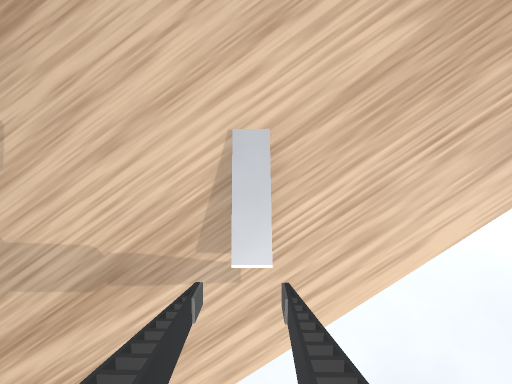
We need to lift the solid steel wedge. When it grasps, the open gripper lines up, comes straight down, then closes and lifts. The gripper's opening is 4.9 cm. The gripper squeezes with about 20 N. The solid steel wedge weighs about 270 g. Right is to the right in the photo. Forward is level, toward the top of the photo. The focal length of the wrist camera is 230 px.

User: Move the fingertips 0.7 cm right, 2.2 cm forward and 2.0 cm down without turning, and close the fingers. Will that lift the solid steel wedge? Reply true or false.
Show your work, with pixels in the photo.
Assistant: Open fingertips: (219, 248) and (289, 248)
Their height above the table: 0.9 cm
Way in: clear.
The fingers overlap it by 1.7 cm from their tips.
Width at the pads: 2.5 cm
Once gripped, the pads press on it head-on.
Weight: about 270 g
Center of mass: (251, 211), 2.9 cm horizontally from the middle of where it's gripped
The pads can hold that.
Answer: true

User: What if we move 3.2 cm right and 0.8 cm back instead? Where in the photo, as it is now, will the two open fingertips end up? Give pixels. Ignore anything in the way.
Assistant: (253, 305) and (331, 306)

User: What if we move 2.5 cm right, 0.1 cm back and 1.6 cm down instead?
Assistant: (244, 282) and (314, 283)

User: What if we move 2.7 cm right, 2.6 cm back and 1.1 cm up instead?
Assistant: (246, 345) and (329, 346)

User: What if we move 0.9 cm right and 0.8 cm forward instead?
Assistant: (217, 280) and (296, 280)

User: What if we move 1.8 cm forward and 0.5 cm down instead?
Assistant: (204, 262) and (280, 263)

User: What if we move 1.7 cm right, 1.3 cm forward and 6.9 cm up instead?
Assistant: (204, 363) and (355, 365)

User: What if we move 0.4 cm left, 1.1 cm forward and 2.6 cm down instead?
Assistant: (206, 260) and (272, 261)

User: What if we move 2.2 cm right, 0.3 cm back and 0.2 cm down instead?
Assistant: (238, 297) and (316, 297)
